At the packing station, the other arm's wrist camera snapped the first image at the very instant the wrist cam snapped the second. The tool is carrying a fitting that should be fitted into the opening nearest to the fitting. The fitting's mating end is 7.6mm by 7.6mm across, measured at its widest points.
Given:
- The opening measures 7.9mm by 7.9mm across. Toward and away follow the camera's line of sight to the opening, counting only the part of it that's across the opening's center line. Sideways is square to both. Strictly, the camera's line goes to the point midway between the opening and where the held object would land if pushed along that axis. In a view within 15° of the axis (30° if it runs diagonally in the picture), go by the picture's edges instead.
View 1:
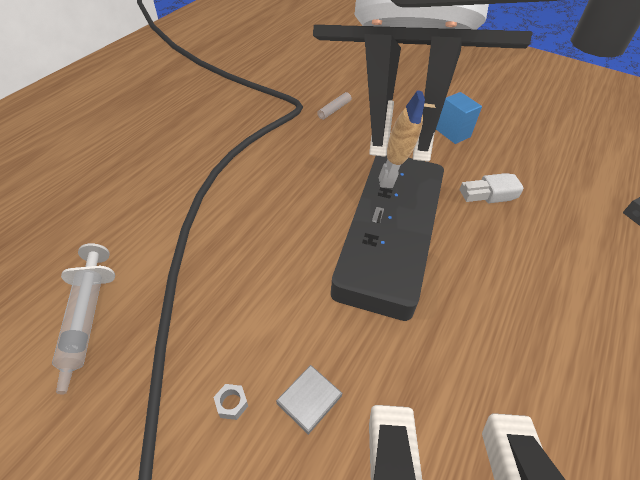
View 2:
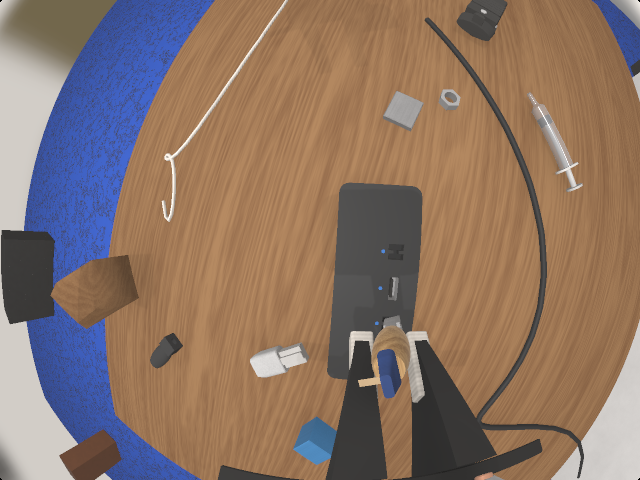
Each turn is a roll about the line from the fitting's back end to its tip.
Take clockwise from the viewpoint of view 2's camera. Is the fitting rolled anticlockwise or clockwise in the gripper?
anticlockwise

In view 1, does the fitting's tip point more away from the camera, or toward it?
away

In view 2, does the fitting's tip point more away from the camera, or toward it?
away
